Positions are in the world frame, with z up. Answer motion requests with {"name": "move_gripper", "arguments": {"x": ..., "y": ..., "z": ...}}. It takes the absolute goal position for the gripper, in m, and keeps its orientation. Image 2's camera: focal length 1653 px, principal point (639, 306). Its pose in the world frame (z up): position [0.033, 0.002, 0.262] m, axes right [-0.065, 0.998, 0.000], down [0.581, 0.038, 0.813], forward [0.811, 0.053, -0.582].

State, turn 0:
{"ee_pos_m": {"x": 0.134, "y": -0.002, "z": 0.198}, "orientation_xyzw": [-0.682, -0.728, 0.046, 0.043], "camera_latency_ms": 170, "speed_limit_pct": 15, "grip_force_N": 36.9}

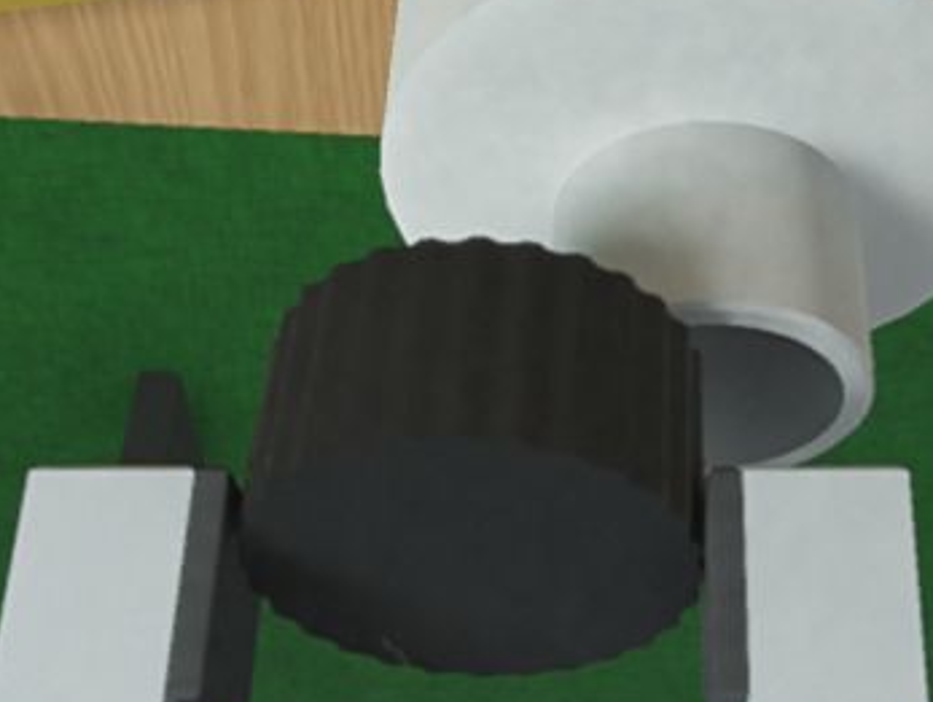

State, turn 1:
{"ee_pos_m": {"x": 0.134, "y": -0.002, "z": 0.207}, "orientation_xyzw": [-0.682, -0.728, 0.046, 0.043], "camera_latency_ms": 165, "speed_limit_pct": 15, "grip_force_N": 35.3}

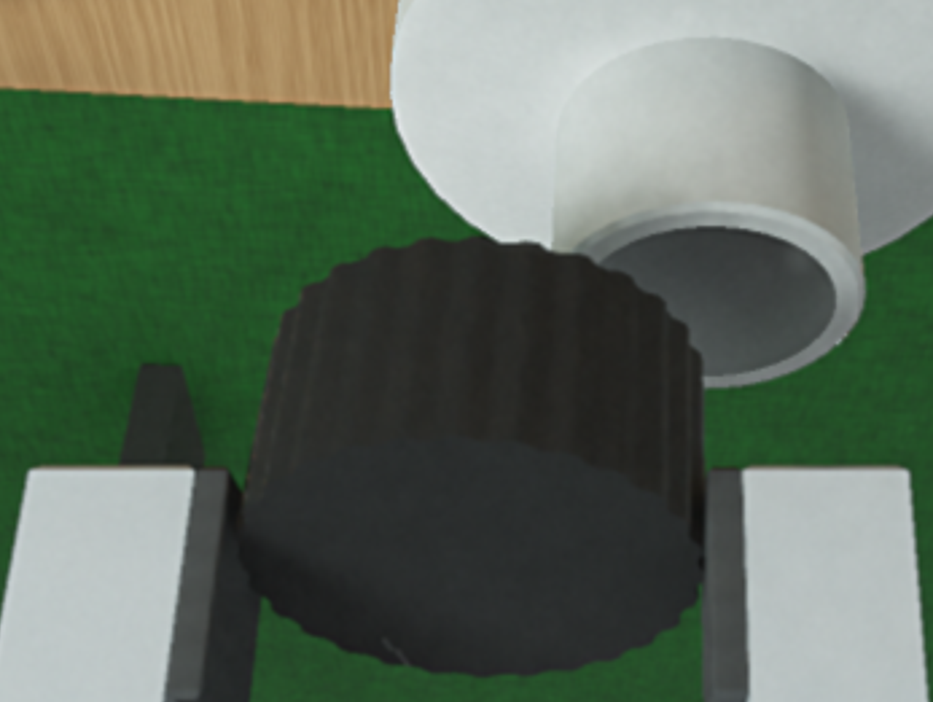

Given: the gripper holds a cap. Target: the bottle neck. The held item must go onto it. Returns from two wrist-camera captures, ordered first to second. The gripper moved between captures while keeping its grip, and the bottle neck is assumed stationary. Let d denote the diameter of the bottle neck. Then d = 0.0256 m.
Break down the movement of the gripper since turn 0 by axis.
{"x": 0.000, "y": 0.000, "z": 0.009}
